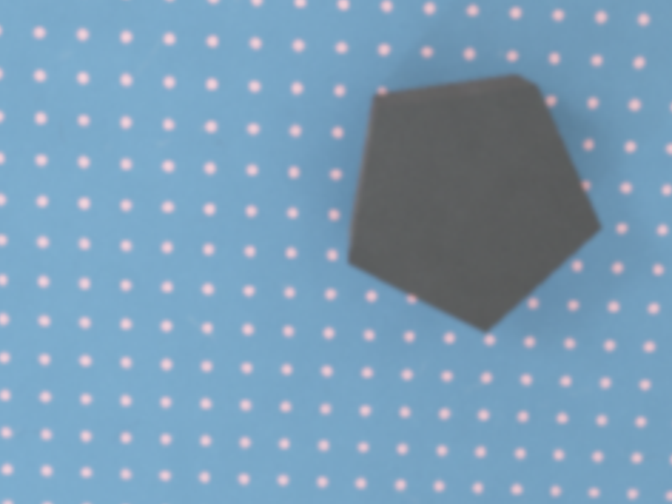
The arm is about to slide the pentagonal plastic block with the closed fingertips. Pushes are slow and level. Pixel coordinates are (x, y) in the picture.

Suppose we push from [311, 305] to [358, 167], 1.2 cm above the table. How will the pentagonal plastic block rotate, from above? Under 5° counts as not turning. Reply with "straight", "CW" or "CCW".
CW
